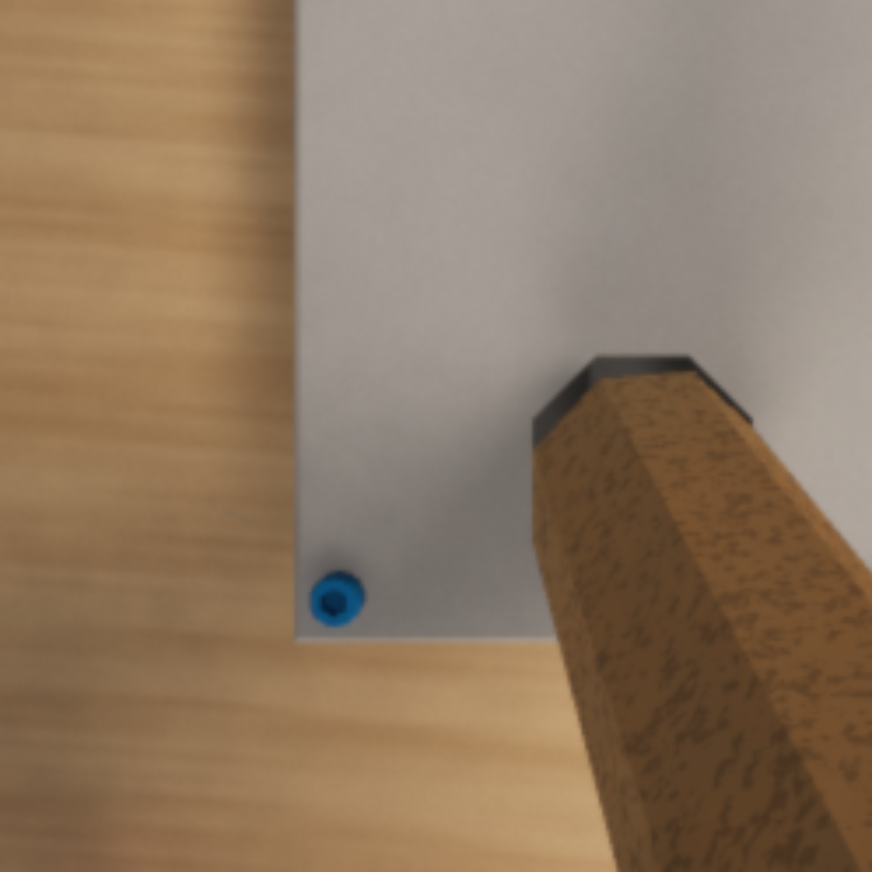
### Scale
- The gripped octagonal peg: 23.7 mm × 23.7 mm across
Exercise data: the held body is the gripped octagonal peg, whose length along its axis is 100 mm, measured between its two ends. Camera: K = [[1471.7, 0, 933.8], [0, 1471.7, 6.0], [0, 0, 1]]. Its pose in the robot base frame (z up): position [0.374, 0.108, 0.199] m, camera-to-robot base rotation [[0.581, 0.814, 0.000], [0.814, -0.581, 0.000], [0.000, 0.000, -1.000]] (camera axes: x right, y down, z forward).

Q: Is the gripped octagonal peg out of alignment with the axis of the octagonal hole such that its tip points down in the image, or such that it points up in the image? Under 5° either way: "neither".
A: neither
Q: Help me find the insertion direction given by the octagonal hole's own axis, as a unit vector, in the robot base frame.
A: [0.00, 0.00, -1.00]
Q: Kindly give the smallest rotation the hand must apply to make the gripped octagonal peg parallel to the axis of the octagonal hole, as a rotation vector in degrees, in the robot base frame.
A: [16, -13, 0]
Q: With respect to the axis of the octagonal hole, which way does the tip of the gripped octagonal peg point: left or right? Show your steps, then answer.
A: Tip at (645, 482)
50 mm back along its center line: (752, 691)
If it were straight, that would be at (513, 699)
The difference has a component of 230.8 px right
At about 13.25 px/mm, that's 230.8 / 13.25 = 17.4 mm
Its tail end leans asin(17.4 / 50) = 20° that way, so its tip points left
Answer: Left
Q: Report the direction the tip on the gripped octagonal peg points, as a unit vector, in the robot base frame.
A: [-0.22, -0.27, -0.94]
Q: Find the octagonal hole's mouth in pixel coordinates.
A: (642, 465)
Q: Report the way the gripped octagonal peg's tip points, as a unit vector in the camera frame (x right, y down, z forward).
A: [-0.35, -0.02, 0.94]
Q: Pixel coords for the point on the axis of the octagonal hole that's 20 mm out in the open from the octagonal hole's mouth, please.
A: (602, 528)
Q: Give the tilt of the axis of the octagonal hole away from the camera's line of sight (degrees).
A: 20
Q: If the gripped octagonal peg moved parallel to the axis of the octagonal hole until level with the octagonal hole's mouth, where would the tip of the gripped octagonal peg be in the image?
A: (656, 463)
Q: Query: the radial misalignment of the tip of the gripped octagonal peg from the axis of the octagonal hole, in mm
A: 1.6
